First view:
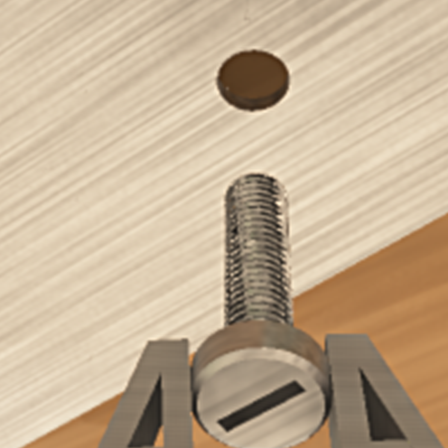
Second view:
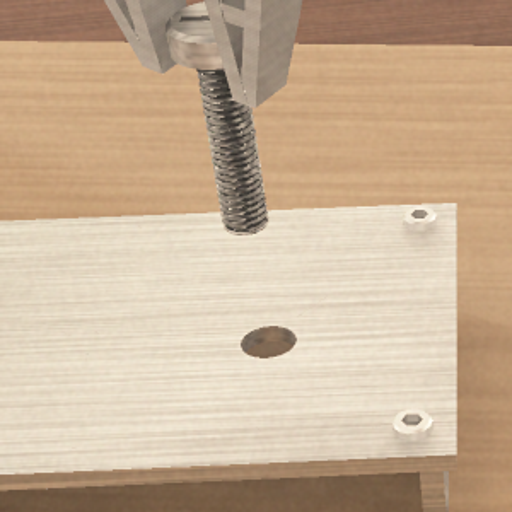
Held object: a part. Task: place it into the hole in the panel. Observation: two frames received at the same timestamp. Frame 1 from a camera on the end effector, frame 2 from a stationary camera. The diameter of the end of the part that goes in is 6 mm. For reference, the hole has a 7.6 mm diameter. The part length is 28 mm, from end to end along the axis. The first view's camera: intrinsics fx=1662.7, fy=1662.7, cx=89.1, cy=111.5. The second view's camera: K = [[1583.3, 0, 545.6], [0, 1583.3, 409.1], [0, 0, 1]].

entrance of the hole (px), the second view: [268, 341]
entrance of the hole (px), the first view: [253, 81]

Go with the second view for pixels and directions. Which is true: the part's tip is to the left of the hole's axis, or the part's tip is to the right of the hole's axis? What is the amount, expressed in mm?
left, 1 mm
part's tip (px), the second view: [246, 224]
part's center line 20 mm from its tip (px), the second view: [223, 81]
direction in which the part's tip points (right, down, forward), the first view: [0.07, -0.55, 0.83]
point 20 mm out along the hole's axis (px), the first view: [255, 196]
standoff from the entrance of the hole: 19 mm
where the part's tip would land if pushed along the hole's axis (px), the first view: [253, 87]
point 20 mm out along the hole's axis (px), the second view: [248, 214]

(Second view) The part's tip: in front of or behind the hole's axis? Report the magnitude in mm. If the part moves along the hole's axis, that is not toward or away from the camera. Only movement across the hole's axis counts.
in front, 1 mm
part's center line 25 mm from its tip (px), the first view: [260, 378]
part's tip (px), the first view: [256, 196]
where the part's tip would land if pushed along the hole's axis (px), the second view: [265, 344]
